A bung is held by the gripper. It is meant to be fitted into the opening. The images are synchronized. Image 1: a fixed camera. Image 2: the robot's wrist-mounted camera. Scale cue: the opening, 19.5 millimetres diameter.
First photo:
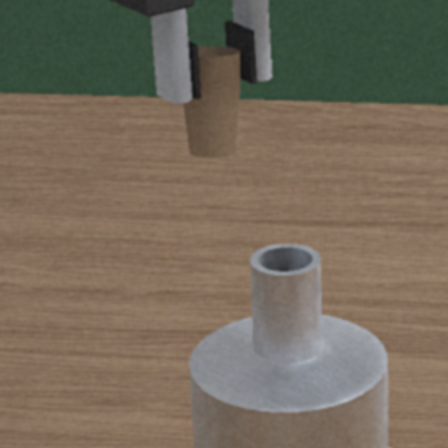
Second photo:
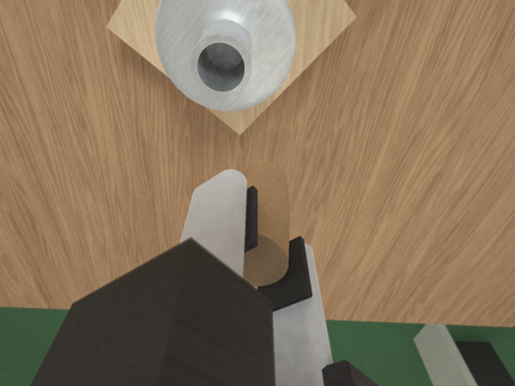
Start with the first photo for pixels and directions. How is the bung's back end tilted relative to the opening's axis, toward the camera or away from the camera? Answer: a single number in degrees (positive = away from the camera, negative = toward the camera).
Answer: 9

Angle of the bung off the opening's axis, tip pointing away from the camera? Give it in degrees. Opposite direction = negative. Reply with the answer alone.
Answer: -9

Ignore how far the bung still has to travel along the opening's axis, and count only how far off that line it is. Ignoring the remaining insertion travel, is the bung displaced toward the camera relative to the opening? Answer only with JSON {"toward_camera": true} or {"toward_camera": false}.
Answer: {"toward_camera": true}

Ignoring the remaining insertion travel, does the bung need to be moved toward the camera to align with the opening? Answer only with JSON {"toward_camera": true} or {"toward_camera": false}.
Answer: {"toward_camera": false}

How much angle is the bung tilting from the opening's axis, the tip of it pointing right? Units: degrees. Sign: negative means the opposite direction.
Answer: -1
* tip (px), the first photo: (212, 152)
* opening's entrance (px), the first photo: (285, 259)
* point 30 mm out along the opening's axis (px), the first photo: (282, 182)
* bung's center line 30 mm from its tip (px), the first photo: (210, 64)
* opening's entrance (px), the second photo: (221, 68)
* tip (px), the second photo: (264, 181)
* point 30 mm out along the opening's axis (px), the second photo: (215, 94)
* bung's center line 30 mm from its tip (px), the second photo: (250, 247)
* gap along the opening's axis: 48.7 mm
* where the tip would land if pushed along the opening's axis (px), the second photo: (259, 119)
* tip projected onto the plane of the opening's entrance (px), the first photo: (218, 280)

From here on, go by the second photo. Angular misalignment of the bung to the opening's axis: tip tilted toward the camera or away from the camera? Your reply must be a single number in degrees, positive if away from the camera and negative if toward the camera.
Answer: 0

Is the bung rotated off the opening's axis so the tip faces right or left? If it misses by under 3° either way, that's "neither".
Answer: right

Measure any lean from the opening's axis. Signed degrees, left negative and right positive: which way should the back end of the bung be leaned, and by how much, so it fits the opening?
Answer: +9°
